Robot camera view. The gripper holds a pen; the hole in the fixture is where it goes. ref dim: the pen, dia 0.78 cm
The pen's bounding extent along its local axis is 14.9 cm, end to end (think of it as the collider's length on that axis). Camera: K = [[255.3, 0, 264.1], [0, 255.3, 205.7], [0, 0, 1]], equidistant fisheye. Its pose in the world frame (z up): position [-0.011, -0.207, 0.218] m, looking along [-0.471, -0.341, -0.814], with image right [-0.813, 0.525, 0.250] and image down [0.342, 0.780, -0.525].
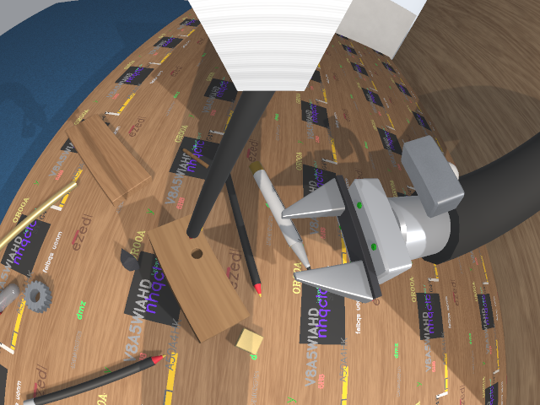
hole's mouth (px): [196, 253]
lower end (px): [190, 238]
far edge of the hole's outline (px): [196, 248]
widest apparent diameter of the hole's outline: 11 px
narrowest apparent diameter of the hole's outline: 11 px
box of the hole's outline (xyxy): [191, 248, 202, 258]
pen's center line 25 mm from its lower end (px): [196, 223]
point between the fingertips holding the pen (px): [270, 76]
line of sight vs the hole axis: 21 degrees
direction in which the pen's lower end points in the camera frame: [-0.40, 0.45, 0.80]
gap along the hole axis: 25.9 mm
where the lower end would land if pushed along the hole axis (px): [190, 253]
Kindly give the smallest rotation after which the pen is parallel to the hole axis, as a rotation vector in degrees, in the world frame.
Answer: [8, 6, 0]
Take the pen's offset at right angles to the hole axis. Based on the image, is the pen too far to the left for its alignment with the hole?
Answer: Yes
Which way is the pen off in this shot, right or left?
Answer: It's off to the left.
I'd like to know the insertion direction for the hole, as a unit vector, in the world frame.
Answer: [0.00, 0.00, -1.00]
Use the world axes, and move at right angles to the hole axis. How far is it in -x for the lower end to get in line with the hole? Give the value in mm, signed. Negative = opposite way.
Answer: +4.3
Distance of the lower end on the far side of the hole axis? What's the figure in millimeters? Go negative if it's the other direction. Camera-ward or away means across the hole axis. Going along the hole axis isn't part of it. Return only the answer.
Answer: -0.4
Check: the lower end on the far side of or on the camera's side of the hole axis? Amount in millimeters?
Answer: 0.4 mm to the camera's side
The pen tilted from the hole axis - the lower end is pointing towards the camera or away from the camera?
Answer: away
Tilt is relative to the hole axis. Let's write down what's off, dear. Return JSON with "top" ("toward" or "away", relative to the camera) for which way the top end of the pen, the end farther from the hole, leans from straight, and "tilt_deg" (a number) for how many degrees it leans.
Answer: {"top": "toward", "tilt_deg": 4}
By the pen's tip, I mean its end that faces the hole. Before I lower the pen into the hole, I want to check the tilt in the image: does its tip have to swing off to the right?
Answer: Yes
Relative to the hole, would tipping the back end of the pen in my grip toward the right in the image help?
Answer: No
